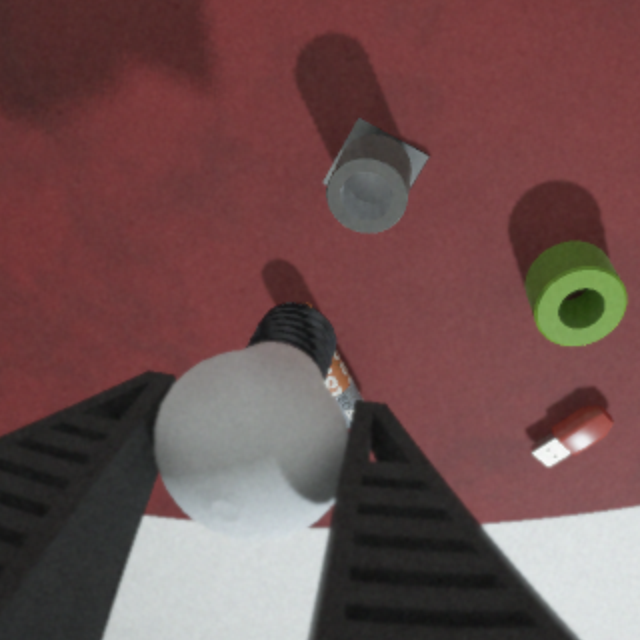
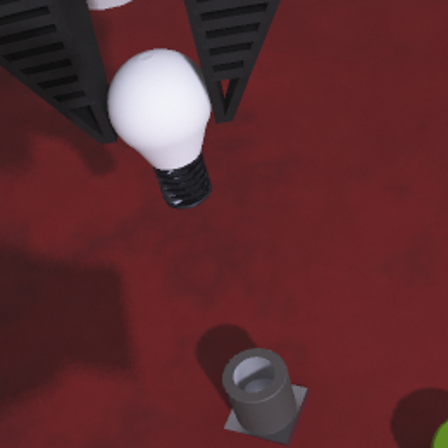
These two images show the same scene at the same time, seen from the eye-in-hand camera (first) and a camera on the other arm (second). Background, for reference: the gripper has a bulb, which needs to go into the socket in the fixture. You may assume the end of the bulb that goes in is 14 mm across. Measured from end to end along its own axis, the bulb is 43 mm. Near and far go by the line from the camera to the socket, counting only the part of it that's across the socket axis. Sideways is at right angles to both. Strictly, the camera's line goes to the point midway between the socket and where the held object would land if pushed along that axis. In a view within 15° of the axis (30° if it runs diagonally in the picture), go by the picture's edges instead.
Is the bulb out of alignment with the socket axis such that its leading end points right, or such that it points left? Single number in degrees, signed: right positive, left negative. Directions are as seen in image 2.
0

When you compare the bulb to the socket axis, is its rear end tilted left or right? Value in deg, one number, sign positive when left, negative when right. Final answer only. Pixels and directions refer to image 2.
0

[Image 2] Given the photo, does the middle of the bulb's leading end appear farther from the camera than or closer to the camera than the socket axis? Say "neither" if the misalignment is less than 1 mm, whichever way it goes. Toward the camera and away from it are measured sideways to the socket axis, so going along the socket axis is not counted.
farther

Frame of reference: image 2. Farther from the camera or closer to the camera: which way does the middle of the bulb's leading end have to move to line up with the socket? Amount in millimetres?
closer, 5.9 mm

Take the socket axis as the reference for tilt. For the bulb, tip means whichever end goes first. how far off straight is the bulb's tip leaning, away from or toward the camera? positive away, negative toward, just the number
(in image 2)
-2°

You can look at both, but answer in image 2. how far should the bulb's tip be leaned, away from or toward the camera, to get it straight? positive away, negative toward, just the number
+2°
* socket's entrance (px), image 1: (366, 196)
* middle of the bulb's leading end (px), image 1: (297, 335)
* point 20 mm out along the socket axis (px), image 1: (357, 224)
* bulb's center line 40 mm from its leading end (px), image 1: (232, 494)
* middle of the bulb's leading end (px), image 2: (188, 194)
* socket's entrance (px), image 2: (254, 374)
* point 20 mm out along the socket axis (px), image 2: (242, 341)
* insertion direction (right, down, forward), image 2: [0.08, 0.70, 0.71]
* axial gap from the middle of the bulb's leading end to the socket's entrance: 81.4 mm
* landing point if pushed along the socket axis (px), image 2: (244, 363)
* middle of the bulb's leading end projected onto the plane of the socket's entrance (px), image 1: (356, 177)
